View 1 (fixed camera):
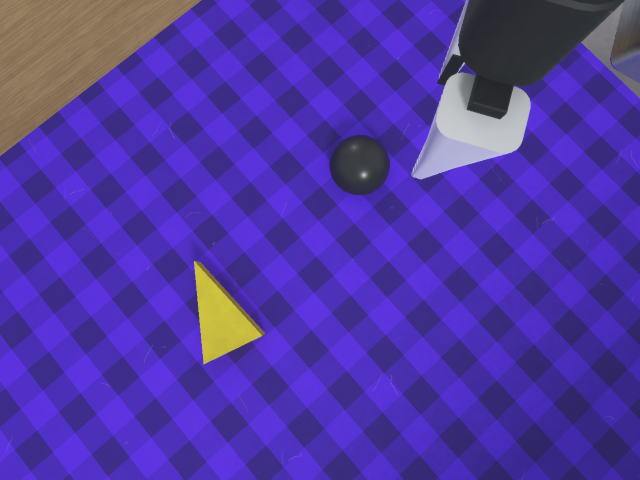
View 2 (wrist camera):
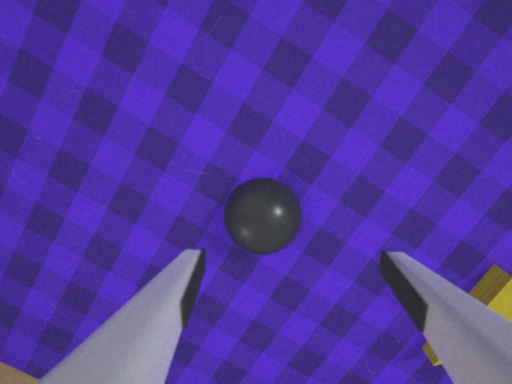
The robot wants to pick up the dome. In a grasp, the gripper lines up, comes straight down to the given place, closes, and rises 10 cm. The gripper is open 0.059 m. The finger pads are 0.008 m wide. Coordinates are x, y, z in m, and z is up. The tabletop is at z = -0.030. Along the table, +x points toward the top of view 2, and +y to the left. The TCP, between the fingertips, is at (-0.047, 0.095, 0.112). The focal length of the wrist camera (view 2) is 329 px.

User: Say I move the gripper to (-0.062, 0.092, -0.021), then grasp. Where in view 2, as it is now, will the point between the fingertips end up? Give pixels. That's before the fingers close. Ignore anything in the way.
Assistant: (281, 192)

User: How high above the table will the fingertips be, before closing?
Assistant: 0.009 m

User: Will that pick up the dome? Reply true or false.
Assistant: false

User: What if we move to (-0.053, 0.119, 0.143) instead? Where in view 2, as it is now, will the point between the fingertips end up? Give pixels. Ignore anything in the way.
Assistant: (207, 336)

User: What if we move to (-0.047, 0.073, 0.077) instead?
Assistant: (336, 222)
